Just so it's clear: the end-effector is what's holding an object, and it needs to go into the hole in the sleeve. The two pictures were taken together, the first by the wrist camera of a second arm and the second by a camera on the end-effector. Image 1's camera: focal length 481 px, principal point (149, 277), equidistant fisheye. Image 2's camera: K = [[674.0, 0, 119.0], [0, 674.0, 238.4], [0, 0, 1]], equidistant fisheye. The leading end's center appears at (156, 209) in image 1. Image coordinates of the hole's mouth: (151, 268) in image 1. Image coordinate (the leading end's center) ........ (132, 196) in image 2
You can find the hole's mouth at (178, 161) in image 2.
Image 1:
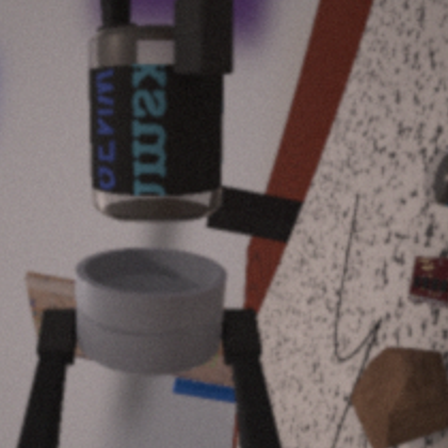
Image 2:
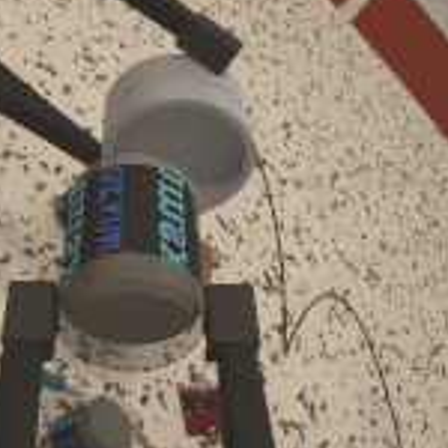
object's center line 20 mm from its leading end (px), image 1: (156, 129)
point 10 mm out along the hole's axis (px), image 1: (152, 235)
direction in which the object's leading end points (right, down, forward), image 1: [0.01, 0.93, 0.36]
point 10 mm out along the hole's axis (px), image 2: (179, 185)
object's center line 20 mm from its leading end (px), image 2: (132, 253)
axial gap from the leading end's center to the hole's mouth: 20.7 mm
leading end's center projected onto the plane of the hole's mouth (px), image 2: (133, 144)
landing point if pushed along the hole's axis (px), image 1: (153, 286)

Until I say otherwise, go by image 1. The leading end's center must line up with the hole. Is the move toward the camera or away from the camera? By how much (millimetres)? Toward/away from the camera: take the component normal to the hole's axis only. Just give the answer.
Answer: 14.3 mm away

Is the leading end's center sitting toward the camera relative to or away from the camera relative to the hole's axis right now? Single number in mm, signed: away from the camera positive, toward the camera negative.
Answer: -14.3

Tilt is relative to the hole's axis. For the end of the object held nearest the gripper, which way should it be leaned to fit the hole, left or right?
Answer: right

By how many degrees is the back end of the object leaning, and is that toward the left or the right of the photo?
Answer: 2.4°, toward the left.

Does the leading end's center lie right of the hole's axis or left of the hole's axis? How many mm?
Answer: 0.7 mm right
